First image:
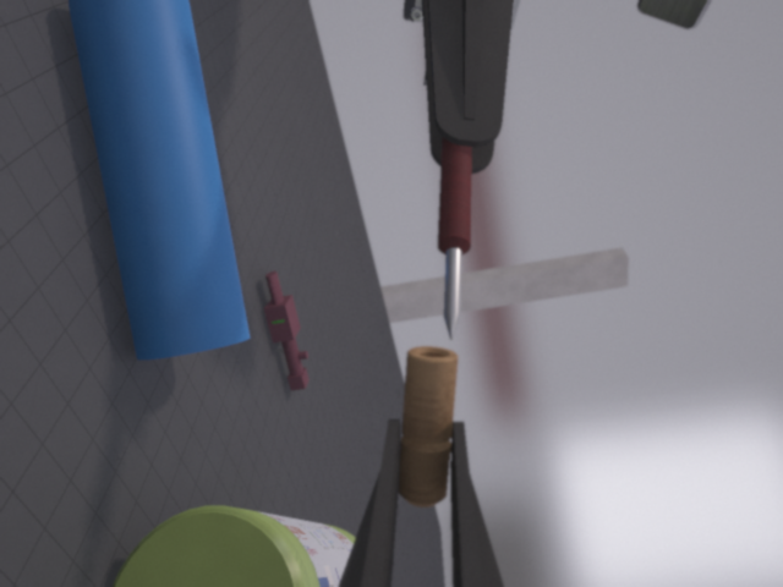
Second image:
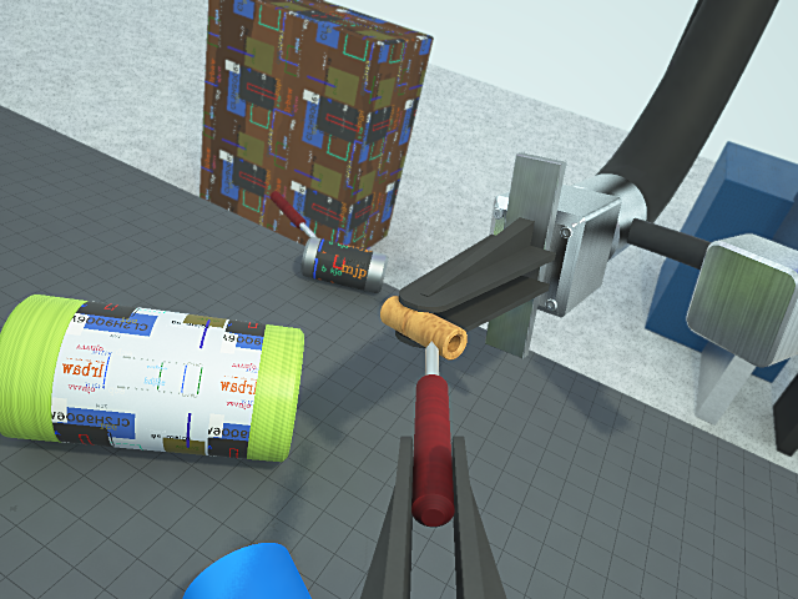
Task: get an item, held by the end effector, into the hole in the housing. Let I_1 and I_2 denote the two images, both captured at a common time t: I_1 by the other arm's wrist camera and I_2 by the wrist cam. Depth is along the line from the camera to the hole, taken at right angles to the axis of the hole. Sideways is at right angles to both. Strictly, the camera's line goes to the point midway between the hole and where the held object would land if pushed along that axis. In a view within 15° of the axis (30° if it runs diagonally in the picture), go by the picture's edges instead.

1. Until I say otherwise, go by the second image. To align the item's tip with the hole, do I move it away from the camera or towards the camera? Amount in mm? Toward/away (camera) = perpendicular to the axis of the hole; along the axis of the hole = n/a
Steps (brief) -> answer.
The second image: tip at [431, 342], hole at [455, 344]
The first image: tip at [451, 339], hole at [432, 352]
Let g be the gap along the axis, d the offset away from the second image's camera, and s the offset downward in the second image
s ≈ 2.8 mm
In the second image it looks -6.8 mm out along the axis: 0.8 g + 0.6 d - 0.01 s = -6.8
In the first image it looks 3.4 mm out along the axis: 0.96 g - 0.23 d + 0.15 s = 3.4
Solving: g = 0.3 mm, d = -11.7 mm
Final answer: 11.7 mm away
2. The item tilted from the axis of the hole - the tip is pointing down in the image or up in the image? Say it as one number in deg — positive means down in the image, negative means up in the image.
-23
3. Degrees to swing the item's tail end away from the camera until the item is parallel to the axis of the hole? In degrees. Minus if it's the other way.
37
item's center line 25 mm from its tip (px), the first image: [453, 251]
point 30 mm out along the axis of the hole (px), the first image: [443, 208]
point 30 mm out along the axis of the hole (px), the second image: [530, 385]
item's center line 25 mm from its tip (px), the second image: [432, 385]
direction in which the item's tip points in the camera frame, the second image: [0.04, -0.41, 0.91]
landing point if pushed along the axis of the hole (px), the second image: [431, 341]
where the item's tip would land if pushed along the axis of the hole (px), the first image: [451, 340]
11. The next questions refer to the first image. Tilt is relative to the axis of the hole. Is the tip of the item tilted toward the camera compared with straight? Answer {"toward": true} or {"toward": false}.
{"toward": true}
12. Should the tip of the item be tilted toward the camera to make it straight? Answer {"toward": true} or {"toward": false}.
{"toward": false}
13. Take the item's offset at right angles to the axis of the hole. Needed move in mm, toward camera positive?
11.4 mm
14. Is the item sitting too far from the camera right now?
Yes
